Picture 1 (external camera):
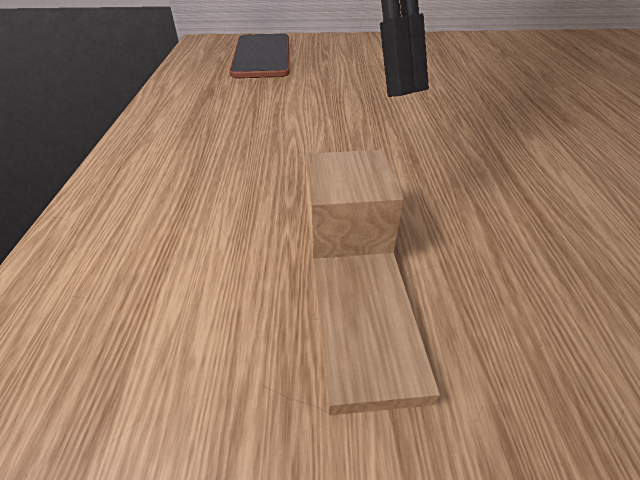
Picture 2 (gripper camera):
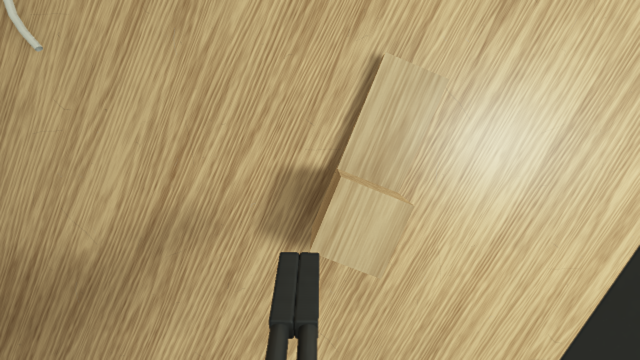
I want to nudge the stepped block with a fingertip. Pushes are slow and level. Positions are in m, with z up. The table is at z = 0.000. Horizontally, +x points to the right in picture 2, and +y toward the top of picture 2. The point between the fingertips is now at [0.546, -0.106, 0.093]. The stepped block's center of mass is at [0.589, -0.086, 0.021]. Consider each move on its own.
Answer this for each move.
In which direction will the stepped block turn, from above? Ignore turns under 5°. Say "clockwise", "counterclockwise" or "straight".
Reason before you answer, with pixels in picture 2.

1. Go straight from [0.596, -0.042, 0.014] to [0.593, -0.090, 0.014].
Center of mass: [365, 192]
Path: [375, 132] to [369, 196]
Looking along the push, its line passes 0.004 m left of the center of mass.
That leaves almost no lever to turn it.
Answer: straight

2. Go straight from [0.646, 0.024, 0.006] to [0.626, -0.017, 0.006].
Center of mass: [365, 192]
Path: [445, 40] to [415, 99]
Looking along the push, its line passes 0.004 m left of the center of mass.
That leaves almost no lever to turn it.
Answer: straight

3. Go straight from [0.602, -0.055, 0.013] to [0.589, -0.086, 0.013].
Center of mass: [365, 192]
Path: [382, 150] to [364, 191]
The line of the push goes through the center of mass.
That leaves almost no lever to turn it.
Answer: straight

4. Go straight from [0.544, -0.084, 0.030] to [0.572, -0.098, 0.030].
Center of mass: [365, 192]
Path: [303, 193] to [343, 212]
Looking along the push, its line passes 0.018 m right of the center of mass.
Pushing on the right turns it counterclockwise.
Answer: counterclockwise

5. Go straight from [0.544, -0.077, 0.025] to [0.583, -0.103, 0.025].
Center of mass: [365, 192]
Path: [303, 182] to [357, 218]
Looking along the push, its line passes 0.018 m right of the center of mass.
Pushing on the right turns it counterclockwise.
Answer: counterclockwise
